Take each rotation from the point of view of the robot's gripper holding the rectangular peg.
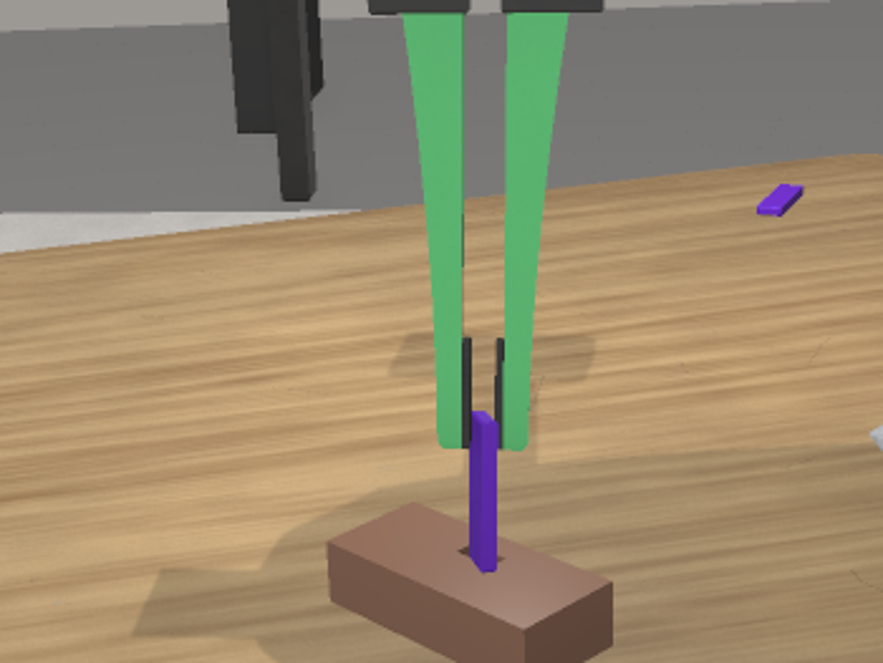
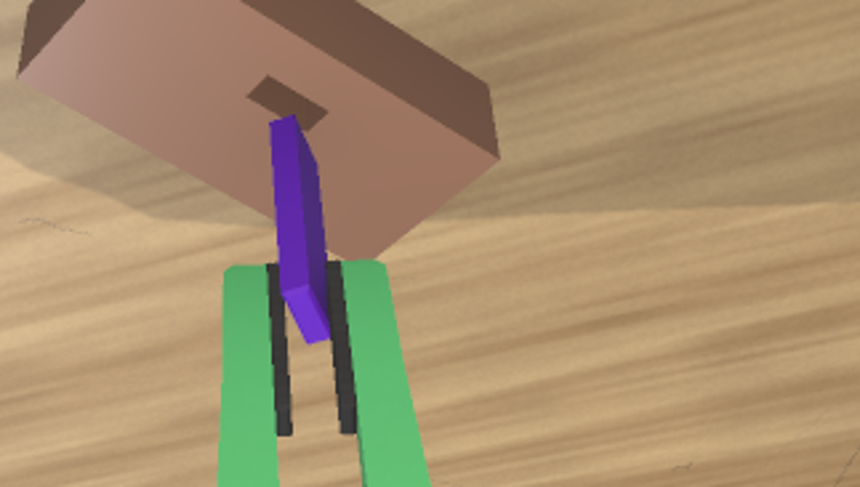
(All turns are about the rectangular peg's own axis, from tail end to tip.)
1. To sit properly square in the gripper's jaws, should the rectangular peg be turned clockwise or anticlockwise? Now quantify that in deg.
clockwise, 19°

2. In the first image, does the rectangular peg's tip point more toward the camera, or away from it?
away

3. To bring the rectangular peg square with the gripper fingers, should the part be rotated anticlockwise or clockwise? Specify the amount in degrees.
clockwise, 19°
